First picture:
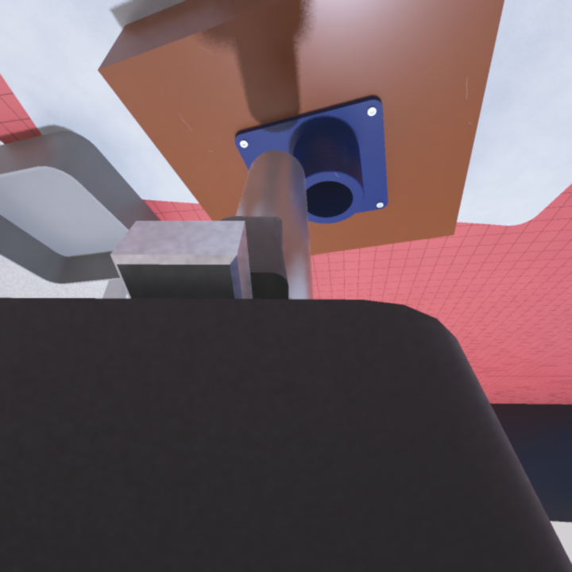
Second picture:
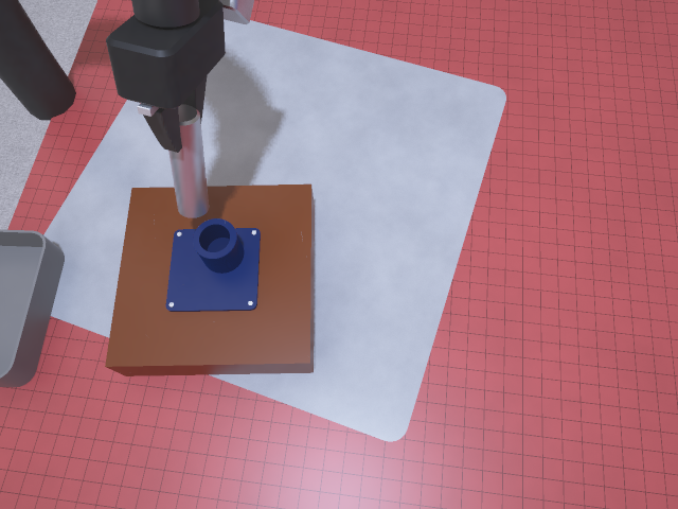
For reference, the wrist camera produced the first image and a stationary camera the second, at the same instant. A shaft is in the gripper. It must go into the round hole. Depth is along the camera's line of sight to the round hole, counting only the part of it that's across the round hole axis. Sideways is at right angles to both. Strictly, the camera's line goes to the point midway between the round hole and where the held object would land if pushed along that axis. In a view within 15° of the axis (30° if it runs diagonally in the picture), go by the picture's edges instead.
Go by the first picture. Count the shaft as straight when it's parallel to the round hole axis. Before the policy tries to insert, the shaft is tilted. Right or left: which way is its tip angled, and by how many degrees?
Left, 2 degrees
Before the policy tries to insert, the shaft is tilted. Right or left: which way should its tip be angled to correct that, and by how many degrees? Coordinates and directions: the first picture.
Right, 2 degrees
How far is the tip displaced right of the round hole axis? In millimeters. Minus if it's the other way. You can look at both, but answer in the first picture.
-25.6
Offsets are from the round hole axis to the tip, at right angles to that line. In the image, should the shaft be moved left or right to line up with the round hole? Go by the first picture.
Right
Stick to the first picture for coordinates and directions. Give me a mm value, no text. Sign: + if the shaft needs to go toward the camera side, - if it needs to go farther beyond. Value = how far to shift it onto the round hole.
-19.9
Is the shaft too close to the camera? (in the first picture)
Yes.
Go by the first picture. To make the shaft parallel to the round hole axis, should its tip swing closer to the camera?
yes
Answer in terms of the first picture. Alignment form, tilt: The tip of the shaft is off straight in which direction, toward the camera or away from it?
The tip is off straight by 21° away from the camera.
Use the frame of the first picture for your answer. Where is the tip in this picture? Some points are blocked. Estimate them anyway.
(276, 178)
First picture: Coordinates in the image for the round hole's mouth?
(327, 200)
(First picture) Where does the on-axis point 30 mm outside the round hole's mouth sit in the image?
(328, 246)
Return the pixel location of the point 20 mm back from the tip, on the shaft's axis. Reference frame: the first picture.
(274, 196)
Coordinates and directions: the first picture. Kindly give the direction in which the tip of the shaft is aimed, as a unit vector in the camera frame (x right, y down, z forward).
[0.01, -0.64, 0.77]
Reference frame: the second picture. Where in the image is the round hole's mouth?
(214, 238)
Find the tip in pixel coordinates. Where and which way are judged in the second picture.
(193, 209)
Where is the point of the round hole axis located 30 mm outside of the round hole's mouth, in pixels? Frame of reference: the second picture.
(206, 223)
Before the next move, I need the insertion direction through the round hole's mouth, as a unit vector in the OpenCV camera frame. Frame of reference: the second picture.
[0.02, 0.38, 0.93]
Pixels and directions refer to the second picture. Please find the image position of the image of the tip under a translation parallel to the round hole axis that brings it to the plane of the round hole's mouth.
(195, 211)
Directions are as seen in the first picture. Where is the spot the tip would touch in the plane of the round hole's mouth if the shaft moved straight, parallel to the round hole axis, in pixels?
(277, 170)
